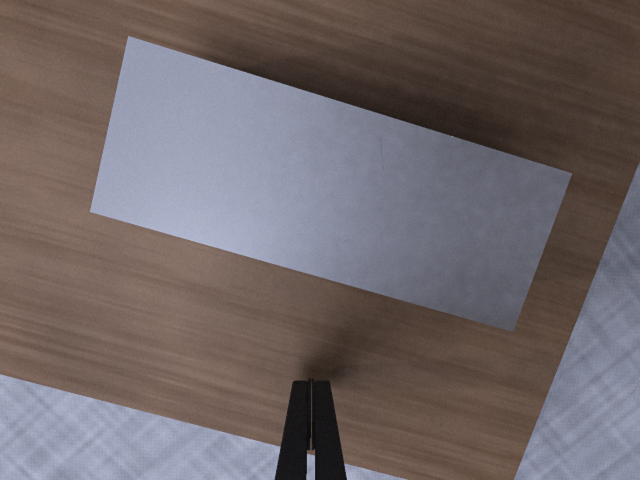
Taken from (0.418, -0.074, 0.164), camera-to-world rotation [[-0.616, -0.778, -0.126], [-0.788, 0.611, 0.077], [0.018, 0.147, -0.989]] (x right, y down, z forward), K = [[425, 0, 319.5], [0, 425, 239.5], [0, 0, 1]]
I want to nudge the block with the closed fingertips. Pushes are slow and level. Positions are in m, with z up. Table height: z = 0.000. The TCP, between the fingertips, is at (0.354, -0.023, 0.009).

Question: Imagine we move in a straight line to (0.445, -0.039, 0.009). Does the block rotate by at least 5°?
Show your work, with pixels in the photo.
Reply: The push goes from (311, 390) to (188, 179).
In the photo, it goes mostly up.
The center of mass is at (328, 189).
The push's line passes left of the center of mass.
Pushing up, left of the center of mass, turns it clockwise.
Answer: Yes.
